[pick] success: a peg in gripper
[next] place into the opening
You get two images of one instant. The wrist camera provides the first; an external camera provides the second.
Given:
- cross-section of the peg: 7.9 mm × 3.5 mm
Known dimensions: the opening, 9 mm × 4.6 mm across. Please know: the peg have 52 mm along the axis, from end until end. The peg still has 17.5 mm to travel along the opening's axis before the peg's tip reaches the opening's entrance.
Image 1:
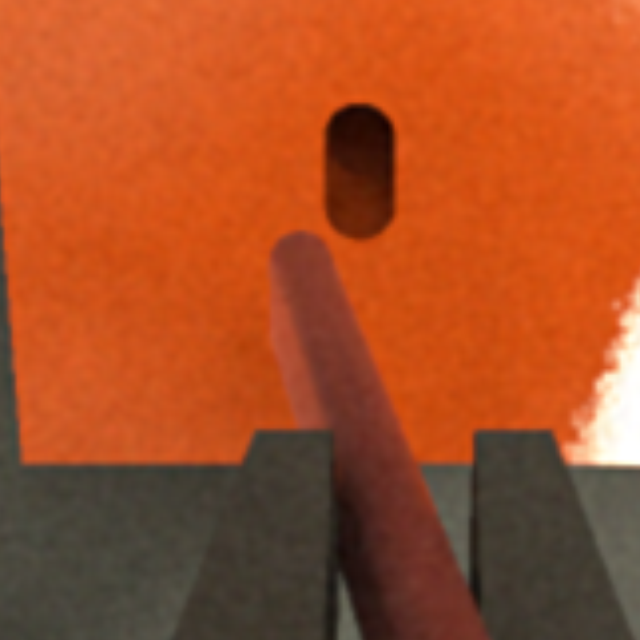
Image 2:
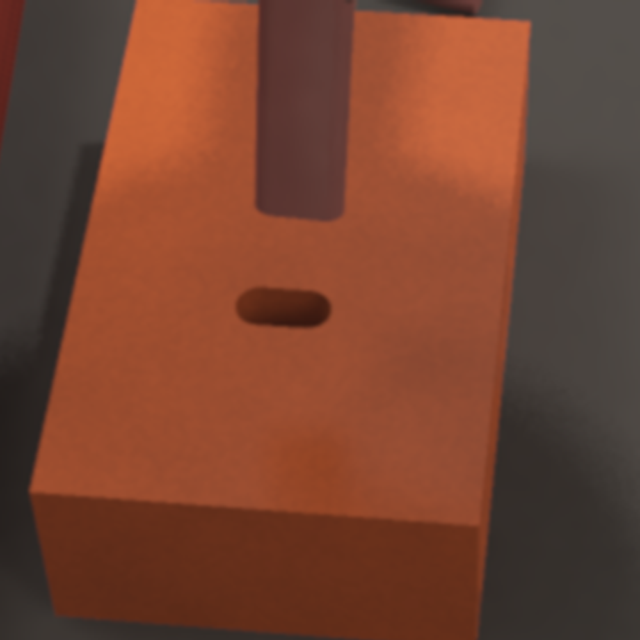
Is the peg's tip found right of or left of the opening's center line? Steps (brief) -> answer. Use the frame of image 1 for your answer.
Tip at (300, 297), opening at (359, 172)
Gap along the axis ≈ 17.5 mm
Pushed straight in, it lands at (314, 211)
Its miss has a component of 40.6 px left
Scale that way ≈ 15.61 px/mm
Offset = 40.6 / 15.61 = 2.6 mm
So: Left
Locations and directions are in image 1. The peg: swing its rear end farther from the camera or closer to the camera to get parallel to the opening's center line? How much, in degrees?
1° closer
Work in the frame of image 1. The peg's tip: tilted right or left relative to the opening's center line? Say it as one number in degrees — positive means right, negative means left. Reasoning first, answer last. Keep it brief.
Tip at (300, 297)
30 mm back along its center line: (387, 545)
If it were straight, that would be at (266, 521)
The difference has a component of 124.0 px right
At about 23.26 px/mm, that's 124.0 / 23.26 = 5.3 mm
Its rear end leans asin(5.3 / 30) = 10° that way, so its tip points left
So: -10
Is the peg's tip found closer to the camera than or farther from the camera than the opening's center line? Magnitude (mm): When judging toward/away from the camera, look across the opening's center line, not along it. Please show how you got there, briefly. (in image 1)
Image 1: tip at (300, 297), opening at (359, 172)
Image 2: tip at (299, 206), opening at (283, 307)
Let g be the gap along the axis, d the offset away from image 1's camera, and s the offset to the right in image 1
s ≈ -2.6 mm
In image 1 it looks 7.3 mm out along the axis: 0.26 g + 0.96 d + 0.04 s = 7.3
In image 2 it looks 8.7 mm out along the axis: 0.64 g - 0.23 d + 0.73 s = 8.7
Solving: g = 17.6 mm, d = 2.9 mm
So: 2.9 mm farther
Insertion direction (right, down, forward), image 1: [0.00, -0.39, 0.92]
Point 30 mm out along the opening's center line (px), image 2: (267, 77)
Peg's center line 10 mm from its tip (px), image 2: (302, 112)
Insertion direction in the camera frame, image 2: [0.01, 0.57, 0.82]
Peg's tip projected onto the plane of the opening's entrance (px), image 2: (306, 334)
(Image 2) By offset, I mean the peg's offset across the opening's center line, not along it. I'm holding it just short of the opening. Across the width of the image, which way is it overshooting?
To the right.
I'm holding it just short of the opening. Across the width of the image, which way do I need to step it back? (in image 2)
To the left.
